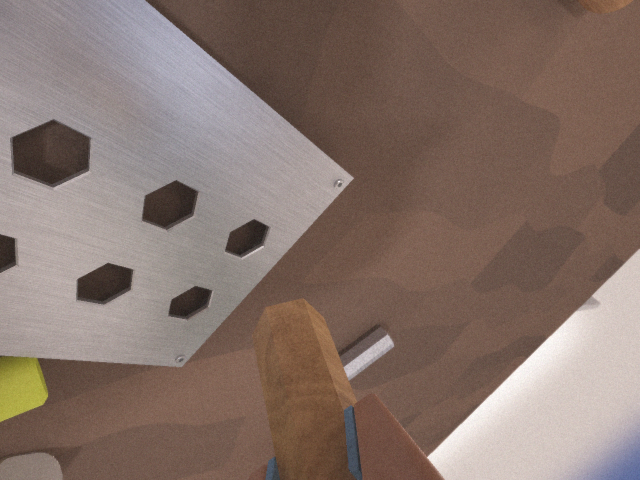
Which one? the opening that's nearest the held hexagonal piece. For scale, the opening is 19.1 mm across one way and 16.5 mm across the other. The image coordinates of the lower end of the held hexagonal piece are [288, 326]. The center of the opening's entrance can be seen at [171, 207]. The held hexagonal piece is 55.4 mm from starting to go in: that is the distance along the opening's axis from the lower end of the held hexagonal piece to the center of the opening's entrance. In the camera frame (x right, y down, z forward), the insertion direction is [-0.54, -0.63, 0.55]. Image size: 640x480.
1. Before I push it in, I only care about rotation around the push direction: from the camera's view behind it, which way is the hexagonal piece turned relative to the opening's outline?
Clockwise
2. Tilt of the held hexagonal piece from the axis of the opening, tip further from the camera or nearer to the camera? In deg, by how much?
Further, 19°
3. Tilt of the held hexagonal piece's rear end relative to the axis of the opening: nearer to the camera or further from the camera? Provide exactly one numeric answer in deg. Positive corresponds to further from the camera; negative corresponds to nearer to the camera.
-19
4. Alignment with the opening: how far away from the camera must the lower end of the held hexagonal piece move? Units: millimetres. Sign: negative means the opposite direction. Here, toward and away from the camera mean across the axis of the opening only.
-3.2
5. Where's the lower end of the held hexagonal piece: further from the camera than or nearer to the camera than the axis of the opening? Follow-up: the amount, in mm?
Further, 3.2 mm
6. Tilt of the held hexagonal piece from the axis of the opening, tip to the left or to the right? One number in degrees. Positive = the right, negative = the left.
13
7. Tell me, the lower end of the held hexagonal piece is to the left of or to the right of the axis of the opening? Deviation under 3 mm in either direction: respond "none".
Right
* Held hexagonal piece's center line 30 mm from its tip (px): [318, 428]
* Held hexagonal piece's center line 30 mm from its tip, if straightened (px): [358, 428]
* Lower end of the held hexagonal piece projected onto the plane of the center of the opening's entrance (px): [200, 198]
